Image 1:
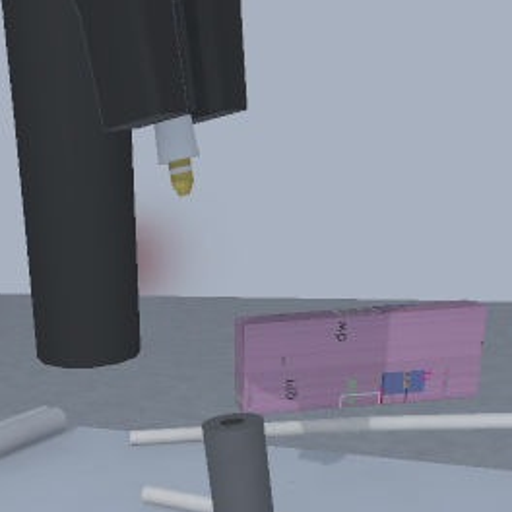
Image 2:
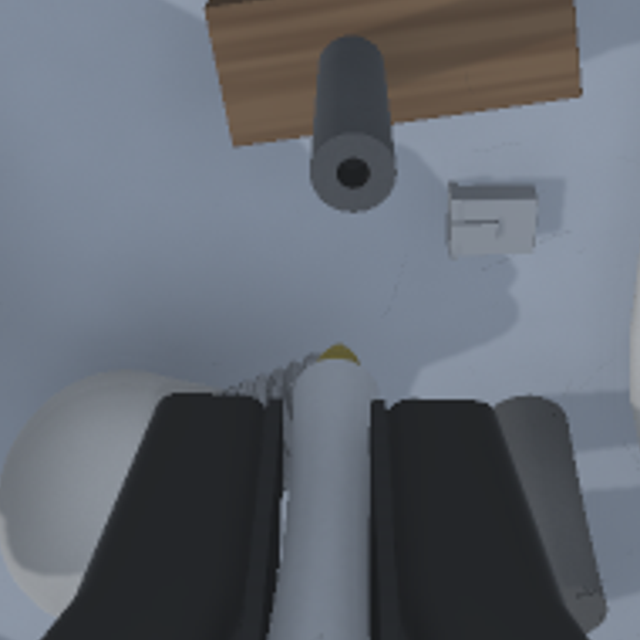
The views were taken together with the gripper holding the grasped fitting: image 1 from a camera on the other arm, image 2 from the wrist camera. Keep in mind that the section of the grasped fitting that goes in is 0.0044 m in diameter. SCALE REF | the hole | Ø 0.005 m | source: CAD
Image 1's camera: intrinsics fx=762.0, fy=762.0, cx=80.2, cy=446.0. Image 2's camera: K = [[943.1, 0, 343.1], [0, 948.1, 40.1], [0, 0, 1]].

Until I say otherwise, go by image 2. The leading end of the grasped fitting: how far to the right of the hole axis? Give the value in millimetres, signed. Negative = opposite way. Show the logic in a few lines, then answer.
Tip at [339, 352], hole at [353, 173]
Gap along the axis ≈ 47.7 mm
Pushed straight in, it lands at [341, 153]
Its miss has a component of 12.1 px to the left
Scale that way ≈ 6.66 px/mm
Offset = 12.1 / 6.66 = 1.8 mm
Final answer: -1.8

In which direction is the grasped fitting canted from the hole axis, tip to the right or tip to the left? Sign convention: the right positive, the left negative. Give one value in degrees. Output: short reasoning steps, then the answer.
Tip at [339, 352]
30 mm back along its center line: [321, 609]
If it were straight, that would be at [336, 614]
The difference has a component of 15.6 px to the left
At about 14.07 px/mm, that's 15.6 / 14.07 = 1.1 mm
Its tail end leans asin(1.1 / 30) = 2° that way, so its tip points to the right
Final answer: 2

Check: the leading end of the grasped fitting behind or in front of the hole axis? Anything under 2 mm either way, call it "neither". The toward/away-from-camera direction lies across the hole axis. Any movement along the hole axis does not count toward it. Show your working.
Image 2: tip at [339, 352], hole at [353, 173]
Image 1: tip at [184, 195], hole at [232, 421]
Let g be the gap along the axis, d the offset away from image 2's camera, and s the offset to the right in image 2
s ≈ -1.8 mm
In image 2 it looks 17.8 mm out along the axis: 0.44 g + 0.9 d + 0.01 s = 17.8
In image 1 it looks 45.8 mm out along the axis: 0.96 g - 0.15 d + 0.24 s = 45.8
Solving: g = 47.6 mm, d = -3.5 mm
Final answer: In front
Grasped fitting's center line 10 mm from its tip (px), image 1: [176, 142]
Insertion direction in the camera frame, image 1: [0.17, 0.94, 0.28]
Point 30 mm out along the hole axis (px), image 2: [355, 283]
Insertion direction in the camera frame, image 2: [0.00, -0.31, 0.95]
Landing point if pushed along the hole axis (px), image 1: [214, 423]

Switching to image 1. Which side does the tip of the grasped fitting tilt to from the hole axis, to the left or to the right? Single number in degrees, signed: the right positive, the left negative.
2
